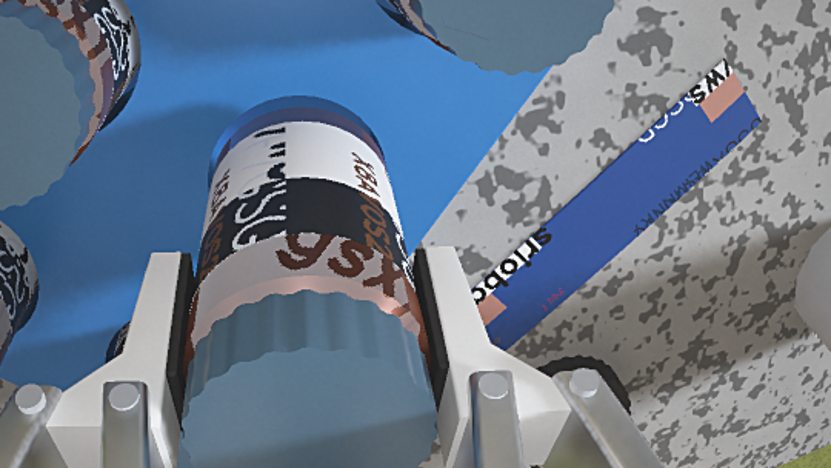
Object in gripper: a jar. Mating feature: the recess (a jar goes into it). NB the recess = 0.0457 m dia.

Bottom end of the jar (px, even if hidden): x=300, y=183
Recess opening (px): x=297, y=181
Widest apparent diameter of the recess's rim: 179 px
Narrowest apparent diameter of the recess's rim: 163 px
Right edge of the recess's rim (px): x=386, y=171
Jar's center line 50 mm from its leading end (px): x=305, y=325
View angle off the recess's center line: 23.5°
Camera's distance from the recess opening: 17.7 cm
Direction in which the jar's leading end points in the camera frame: [-0.09, -0.65, 0.76]
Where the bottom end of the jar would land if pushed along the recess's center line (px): x=297, y=163

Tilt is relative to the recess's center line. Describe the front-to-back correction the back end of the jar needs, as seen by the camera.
Leaning toward the camera

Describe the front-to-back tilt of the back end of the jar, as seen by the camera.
Leaning away from the camera

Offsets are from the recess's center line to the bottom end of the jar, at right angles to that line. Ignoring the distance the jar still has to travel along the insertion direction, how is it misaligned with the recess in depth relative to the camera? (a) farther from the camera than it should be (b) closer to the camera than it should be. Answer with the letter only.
b

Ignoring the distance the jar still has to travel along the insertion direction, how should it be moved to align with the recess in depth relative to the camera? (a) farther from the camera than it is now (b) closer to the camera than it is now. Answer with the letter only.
a

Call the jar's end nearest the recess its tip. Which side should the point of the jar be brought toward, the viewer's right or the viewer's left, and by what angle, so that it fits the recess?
The viewer's left, 2.4°

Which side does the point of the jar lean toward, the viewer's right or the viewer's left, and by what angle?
The viewer's right, 2.4°
